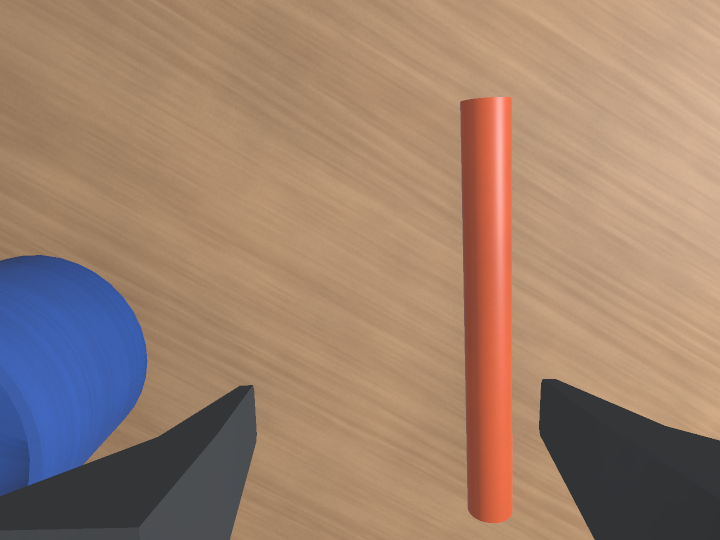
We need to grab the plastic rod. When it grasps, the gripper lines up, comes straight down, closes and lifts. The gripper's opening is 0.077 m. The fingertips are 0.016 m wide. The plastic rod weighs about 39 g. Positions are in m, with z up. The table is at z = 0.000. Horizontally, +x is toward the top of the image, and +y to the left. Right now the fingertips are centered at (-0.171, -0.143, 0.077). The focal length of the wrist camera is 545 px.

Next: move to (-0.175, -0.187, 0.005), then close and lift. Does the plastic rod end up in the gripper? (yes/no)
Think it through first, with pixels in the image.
Open fingertips: (398, 338) and (590, 334)
Their height above the table: 0.005 m
Way in: clear.
The fingers overlap it by 0.013 m from their tips.
Width at the pads: 0.018 m
Once gripped, the pads press on it head-on.
Weight: about 39 g
Center of mass: (487, 319), 0.008 m horizontally from the middle of where it's gripped
The pads can hold that.
Answer: yes

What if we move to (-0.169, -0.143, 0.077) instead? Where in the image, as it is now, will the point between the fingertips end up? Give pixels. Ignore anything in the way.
(397, 400)

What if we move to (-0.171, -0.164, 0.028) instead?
(446, 348)

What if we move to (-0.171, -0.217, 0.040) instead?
(608, 359)

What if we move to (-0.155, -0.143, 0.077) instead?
(398, 351)

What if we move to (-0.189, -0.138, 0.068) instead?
(376, 452)

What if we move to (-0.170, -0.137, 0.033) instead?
(369, 347)

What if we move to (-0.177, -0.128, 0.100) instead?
(338, 473)
